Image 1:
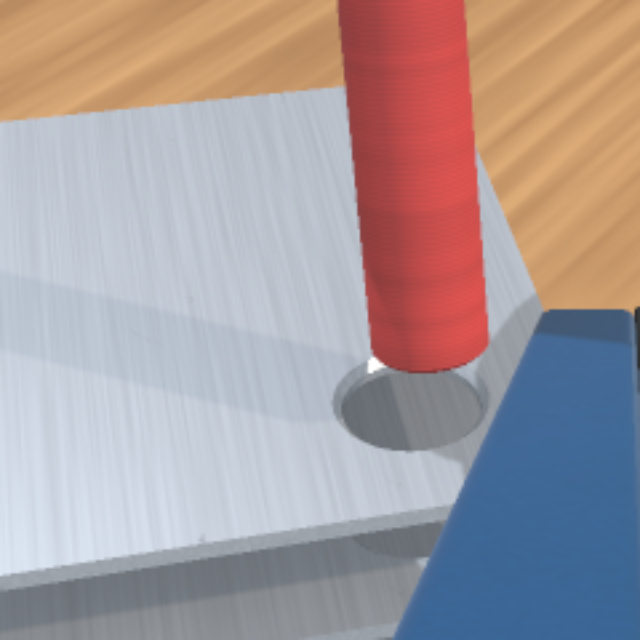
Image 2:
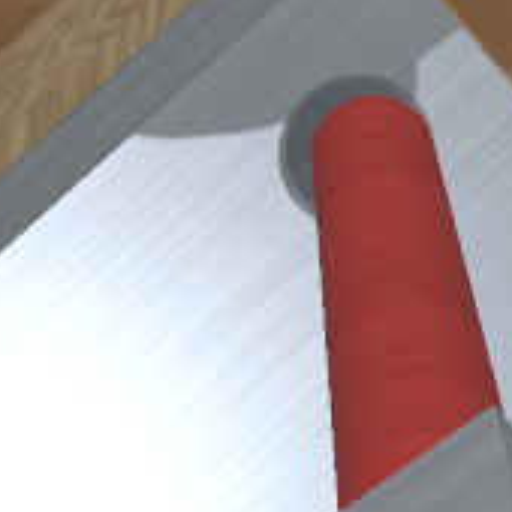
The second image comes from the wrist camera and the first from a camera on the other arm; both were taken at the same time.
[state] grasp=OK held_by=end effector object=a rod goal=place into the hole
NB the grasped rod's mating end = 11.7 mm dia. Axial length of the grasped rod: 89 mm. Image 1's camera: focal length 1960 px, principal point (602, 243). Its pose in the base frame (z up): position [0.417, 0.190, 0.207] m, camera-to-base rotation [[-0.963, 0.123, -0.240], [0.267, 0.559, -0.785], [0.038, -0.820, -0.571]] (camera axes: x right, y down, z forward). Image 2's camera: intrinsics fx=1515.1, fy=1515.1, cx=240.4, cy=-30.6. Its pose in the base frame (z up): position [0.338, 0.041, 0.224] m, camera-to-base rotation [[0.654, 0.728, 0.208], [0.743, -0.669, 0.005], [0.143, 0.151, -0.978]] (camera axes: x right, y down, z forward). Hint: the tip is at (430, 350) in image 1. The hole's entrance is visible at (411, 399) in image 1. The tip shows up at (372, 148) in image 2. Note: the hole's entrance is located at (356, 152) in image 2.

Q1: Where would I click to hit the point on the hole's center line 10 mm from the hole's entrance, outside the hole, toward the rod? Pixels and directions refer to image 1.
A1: (409, 321)
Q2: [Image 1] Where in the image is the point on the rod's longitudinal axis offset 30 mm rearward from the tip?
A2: (405, 60)
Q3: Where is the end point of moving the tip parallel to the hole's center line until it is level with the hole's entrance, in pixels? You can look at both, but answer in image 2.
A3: (356, 129)
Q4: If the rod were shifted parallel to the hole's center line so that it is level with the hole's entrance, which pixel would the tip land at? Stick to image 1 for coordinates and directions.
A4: (431, 406)
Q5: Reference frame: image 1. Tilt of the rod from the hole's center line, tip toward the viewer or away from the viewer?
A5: toward
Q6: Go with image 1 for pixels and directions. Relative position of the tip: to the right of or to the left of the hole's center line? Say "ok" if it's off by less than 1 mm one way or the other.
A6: right
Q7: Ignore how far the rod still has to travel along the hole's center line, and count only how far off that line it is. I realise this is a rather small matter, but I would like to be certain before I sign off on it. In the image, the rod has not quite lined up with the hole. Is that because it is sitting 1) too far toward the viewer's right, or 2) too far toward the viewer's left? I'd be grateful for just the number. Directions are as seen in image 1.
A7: 1
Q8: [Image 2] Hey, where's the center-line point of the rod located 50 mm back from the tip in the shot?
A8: (427, 481)
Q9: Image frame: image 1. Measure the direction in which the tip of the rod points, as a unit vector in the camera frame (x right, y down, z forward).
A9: [0.04, 0.92, 0.39]
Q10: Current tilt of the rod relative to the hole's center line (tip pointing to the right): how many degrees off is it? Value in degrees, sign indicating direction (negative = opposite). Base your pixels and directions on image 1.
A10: 4
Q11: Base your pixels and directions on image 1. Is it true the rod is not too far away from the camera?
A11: Yes
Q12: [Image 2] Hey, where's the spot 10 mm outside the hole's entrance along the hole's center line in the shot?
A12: (379, 181)
